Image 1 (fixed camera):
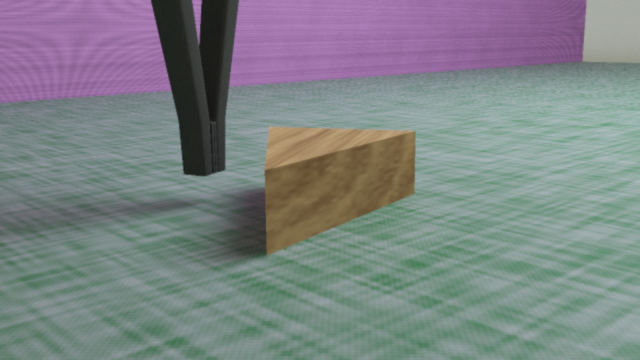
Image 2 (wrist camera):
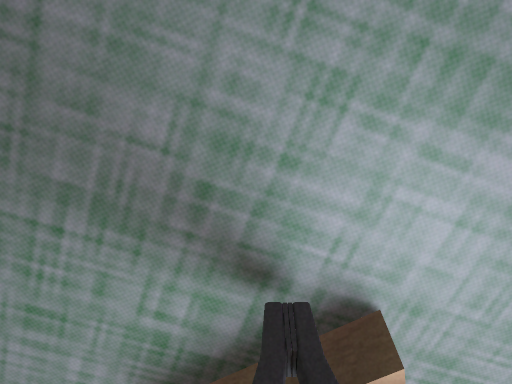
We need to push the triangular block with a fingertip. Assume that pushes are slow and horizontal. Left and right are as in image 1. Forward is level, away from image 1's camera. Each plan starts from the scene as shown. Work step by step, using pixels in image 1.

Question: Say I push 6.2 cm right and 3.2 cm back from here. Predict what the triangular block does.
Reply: Center of mass: (320, 173)
Path: (204, 172) to (333, 185)
Looking along the push, its line passes 1.4 cm right of the center of mass.
Pushing on the right turns it counterclockwise.
Answer: It slides, and turns counterclockwise by about 20° (seen from above).

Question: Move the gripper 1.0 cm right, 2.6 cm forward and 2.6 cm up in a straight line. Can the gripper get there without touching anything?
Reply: Path of the gripper's tip: (204, 172) to (229, 111)
Height above the table: 1.5 cm to 4.1 cm
Nothing is in the way.
Answer: Yes.
